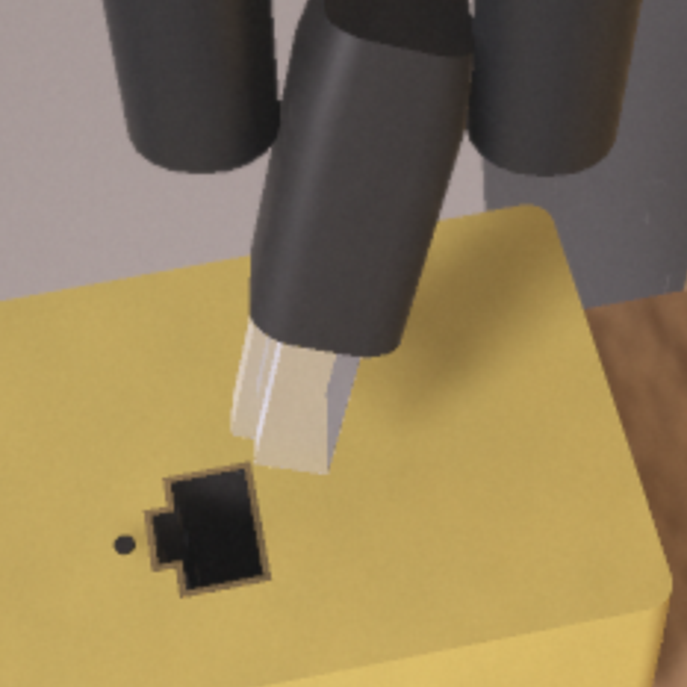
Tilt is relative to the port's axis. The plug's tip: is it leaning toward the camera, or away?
toward

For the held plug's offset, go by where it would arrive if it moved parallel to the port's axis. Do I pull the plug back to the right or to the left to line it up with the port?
left

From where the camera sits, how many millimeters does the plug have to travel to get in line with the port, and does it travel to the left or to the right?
9 mm, to the left

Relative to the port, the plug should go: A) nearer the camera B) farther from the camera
A

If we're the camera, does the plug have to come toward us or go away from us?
toward us

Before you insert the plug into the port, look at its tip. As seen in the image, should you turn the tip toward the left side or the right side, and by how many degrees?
The right side, 20 degrees

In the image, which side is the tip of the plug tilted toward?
Left

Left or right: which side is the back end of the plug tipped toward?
Right

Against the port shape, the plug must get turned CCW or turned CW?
CCW

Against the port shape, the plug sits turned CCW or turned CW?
CW
